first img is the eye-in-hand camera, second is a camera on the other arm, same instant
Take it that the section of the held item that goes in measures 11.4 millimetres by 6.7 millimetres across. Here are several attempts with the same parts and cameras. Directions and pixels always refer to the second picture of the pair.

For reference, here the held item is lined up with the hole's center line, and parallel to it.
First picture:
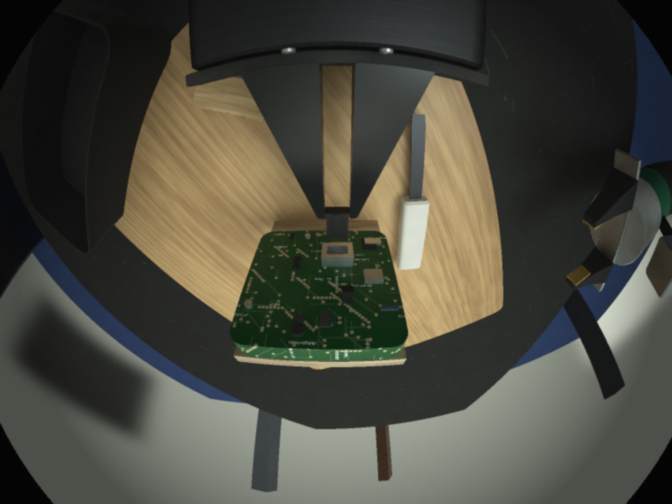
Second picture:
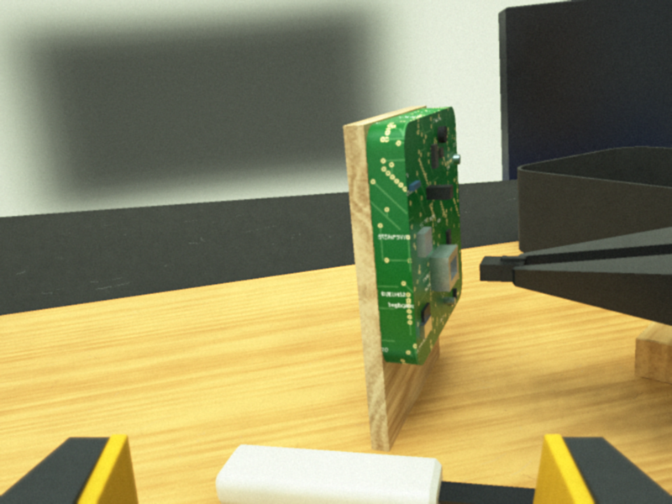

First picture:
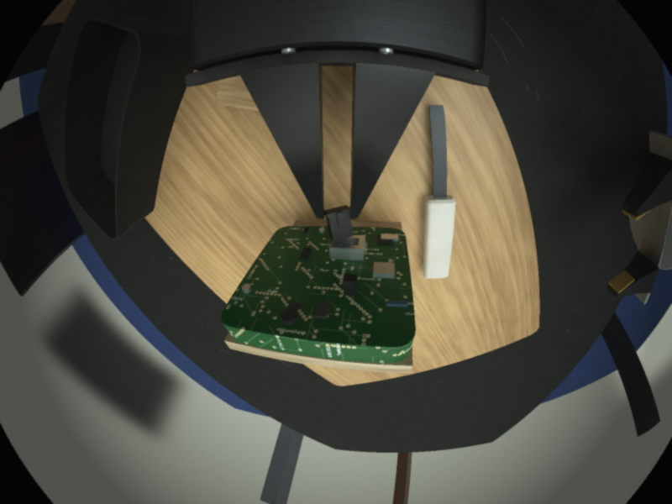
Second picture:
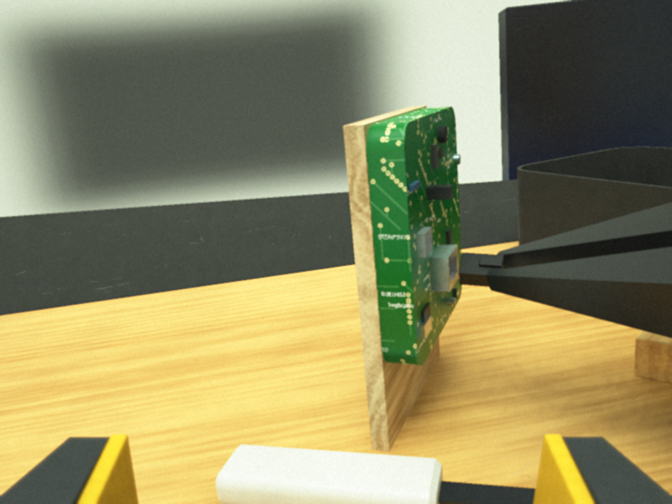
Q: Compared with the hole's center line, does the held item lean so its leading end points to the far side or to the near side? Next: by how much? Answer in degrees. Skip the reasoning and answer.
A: near side, 6°

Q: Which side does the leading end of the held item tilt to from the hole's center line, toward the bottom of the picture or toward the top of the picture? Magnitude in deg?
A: up, 3°

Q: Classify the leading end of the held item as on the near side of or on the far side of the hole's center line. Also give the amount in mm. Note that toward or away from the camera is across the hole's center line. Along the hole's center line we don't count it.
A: far side, 3.9 mm

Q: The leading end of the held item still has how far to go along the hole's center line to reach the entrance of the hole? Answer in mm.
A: 1.8 mm

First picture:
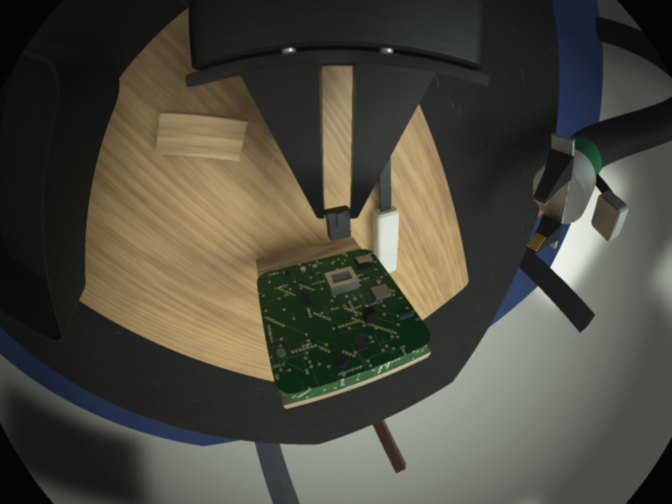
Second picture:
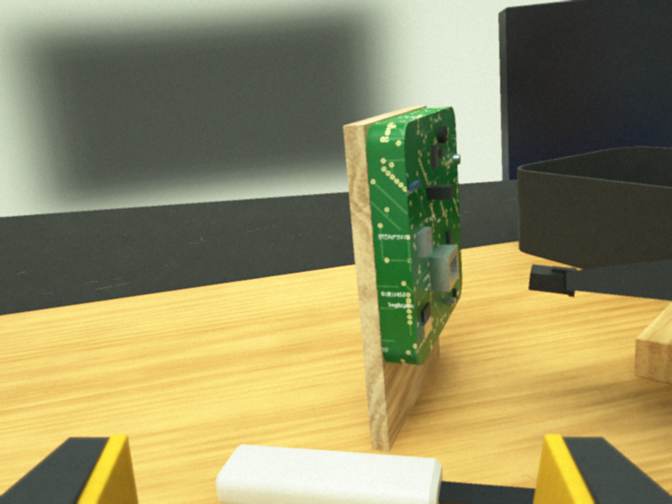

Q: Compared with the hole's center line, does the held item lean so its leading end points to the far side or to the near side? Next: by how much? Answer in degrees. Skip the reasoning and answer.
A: near side, 3°

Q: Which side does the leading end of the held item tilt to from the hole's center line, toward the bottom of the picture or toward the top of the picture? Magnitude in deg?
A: up, 6°

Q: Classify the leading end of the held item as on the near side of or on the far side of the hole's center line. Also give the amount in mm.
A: far side, 0.8 mm

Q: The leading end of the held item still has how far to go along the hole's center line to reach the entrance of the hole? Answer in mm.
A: 28.6 mm
